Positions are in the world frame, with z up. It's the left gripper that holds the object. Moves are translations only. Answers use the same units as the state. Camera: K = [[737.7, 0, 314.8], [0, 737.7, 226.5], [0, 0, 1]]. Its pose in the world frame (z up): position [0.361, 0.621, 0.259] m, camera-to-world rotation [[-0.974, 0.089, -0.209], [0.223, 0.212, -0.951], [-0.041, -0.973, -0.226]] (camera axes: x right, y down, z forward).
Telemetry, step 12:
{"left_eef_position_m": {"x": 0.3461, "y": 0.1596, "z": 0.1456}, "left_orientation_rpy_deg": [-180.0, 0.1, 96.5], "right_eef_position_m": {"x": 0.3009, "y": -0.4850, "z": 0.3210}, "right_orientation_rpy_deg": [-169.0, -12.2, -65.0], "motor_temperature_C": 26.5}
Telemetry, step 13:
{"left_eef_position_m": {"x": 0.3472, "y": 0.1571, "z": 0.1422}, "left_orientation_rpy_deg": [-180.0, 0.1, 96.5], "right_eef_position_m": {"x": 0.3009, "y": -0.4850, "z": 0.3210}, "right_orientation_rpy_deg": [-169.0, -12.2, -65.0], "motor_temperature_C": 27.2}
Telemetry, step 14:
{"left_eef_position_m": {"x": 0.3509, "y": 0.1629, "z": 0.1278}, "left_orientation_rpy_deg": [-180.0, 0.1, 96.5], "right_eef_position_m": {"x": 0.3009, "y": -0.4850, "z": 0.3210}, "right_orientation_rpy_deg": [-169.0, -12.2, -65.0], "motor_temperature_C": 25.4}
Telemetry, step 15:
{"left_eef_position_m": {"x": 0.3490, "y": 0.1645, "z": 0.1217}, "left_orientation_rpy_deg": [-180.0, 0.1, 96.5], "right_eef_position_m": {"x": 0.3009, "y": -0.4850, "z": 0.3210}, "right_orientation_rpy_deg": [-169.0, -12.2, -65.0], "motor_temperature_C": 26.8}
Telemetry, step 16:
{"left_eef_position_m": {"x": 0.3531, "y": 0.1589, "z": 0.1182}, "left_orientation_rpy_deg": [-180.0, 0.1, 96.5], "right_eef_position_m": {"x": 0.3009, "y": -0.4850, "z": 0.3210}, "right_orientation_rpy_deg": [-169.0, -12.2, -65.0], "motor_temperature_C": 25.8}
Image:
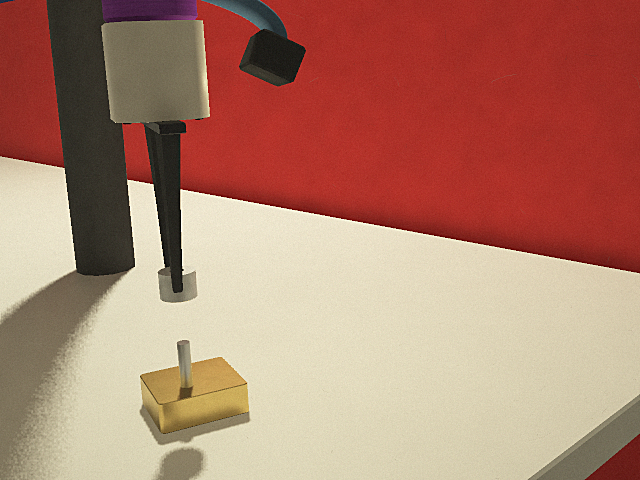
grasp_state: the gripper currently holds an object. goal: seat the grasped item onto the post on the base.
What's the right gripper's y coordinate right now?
-0.4850
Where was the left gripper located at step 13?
{"x": 0.3472, "y": 0.1571, "z": 0.1422}
